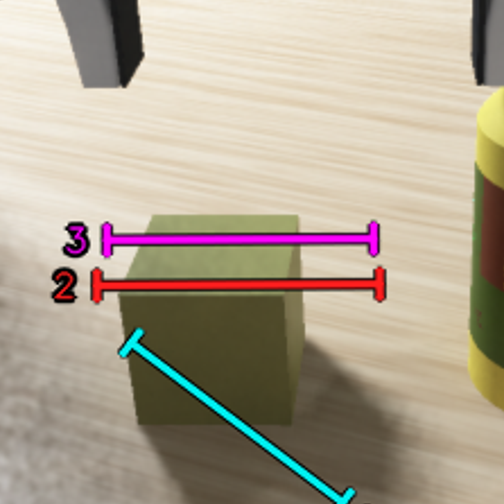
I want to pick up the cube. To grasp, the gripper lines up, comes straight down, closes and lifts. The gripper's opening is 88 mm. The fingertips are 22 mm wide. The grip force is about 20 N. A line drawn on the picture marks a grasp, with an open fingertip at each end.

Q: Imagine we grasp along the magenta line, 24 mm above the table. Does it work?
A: No
